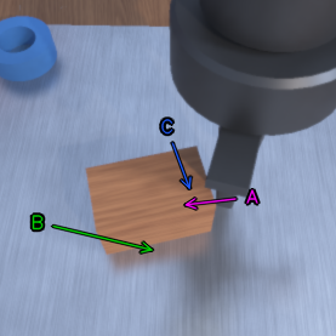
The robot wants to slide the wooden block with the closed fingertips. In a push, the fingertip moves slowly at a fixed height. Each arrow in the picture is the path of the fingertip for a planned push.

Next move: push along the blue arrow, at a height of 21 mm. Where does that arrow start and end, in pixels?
From (172, 142) to (189, 187)

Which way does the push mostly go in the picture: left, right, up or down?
down

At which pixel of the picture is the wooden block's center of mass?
(151, 201)

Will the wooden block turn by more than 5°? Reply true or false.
true
